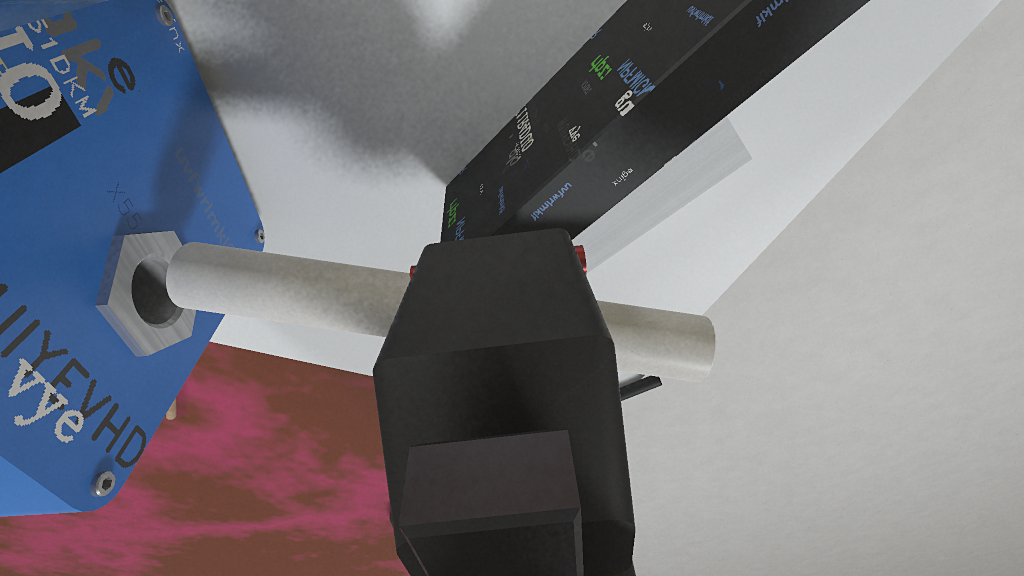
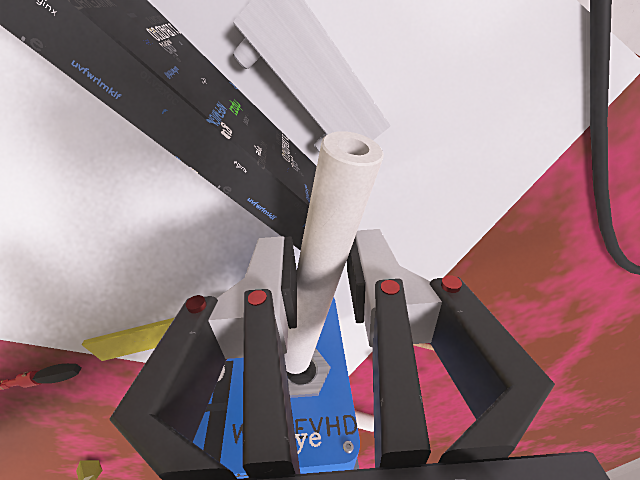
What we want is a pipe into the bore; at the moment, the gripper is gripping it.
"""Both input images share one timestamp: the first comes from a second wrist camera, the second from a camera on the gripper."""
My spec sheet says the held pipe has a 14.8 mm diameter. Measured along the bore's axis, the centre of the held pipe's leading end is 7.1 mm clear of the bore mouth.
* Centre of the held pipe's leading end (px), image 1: (191, 275)
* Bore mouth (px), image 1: (161, 290)
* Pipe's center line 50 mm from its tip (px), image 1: (415, 307)
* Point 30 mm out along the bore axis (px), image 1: (298, 285)
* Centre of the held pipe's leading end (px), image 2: (295, 358)
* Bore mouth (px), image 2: (301, 368)
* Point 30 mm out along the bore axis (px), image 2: (301, 331)
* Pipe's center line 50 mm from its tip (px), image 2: (310, 301)
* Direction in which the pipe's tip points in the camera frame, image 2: [-0.17, 0.69, 0.70]
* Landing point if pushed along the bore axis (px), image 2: (295, 366)
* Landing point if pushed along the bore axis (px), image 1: (158, 276)
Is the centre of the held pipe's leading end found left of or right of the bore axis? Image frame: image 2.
Left
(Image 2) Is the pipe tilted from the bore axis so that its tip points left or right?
Left
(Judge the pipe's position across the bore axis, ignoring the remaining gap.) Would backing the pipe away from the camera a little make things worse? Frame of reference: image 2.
Yes
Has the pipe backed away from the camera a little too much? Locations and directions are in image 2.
Yes
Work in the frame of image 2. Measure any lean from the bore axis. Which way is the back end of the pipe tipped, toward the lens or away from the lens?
Toward the lens
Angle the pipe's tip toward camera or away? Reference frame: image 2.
toward
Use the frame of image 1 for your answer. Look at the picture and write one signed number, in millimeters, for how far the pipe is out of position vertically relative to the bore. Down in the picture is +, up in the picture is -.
-3 mm
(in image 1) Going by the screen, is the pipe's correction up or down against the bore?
The correction is down on the screen.
